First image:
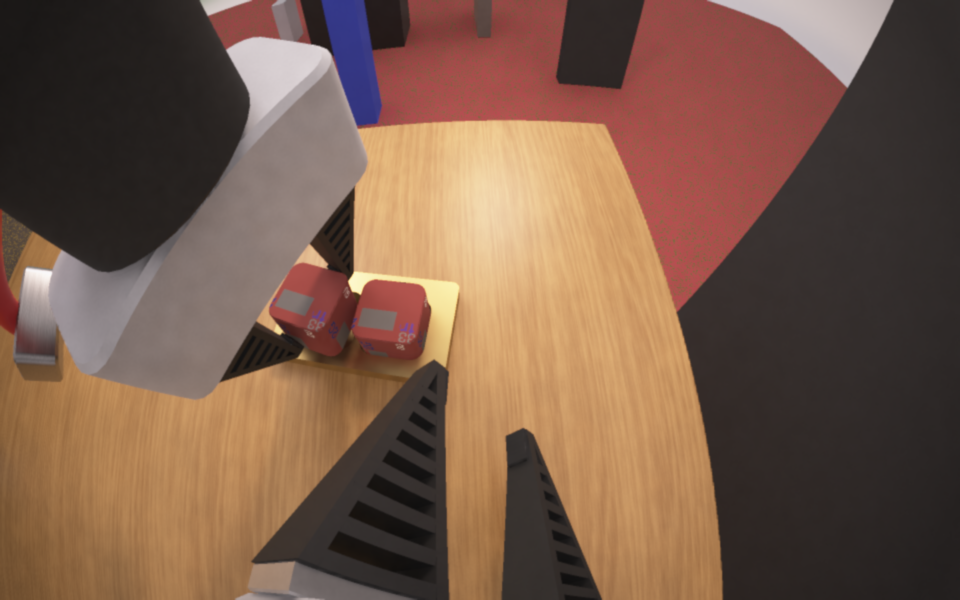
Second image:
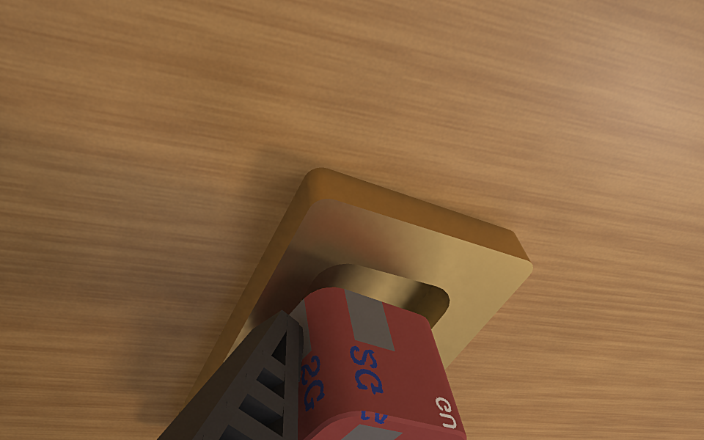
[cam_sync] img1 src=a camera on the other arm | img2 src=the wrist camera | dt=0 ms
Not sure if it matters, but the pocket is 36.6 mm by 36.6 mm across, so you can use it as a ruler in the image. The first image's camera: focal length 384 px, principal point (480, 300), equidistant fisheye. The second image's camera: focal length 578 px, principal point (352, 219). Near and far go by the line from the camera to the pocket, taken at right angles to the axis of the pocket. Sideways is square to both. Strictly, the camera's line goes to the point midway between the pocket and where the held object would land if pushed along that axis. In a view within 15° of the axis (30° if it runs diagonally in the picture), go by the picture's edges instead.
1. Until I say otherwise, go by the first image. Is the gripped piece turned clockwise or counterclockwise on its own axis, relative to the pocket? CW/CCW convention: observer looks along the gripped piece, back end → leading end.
Clockwise
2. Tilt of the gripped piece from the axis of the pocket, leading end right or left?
Left
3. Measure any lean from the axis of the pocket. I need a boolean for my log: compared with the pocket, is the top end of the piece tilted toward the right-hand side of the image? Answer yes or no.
yes
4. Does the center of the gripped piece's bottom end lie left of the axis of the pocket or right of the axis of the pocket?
Left
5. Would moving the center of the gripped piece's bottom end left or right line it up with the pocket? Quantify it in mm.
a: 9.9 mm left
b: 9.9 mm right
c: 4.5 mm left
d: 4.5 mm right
d
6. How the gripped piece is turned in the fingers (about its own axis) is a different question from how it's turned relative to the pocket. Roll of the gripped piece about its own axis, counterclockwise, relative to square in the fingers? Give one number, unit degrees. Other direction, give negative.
14.8
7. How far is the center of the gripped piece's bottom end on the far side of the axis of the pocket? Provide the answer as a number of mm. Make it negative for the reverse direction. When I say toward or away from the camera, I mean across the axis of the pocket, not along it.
-5.1
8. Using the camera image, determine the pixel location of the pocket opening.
(329, 317)
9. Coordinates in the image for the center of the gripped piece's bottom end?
(323, 323)
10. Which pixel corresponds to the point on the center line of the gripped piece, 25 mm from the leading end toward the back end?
(310, 299)
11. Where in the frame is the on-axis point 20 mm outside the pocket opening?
(317, 300)
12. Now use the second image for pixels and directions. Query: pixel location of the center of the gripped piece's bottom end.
(339, 343)
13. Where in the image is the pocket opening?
(362, 325)
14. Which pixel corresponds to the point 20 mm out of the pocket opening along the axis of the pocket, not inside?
(376, 394)
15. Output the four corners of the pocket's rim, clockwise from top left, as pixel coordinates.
(327, 256), (461, 293), (389, 380), (265, 357)
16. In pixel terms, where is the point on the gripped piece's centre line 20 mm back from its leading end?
(354, 420)
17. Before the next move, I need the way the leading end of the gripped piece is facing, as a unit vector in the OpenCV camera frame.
[-0.17, -0.67, 0.72]
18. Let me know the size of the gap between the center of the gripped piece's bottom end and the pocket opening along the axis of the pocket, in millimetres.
6.2 mm
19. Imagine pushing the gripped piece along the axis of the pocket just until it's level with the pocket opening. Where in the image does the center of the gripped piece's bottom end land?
(336, 323)
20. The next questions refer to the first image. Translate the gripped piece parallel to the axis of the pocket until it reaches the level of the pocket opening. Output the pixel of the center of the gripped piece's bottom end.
(327, 327)
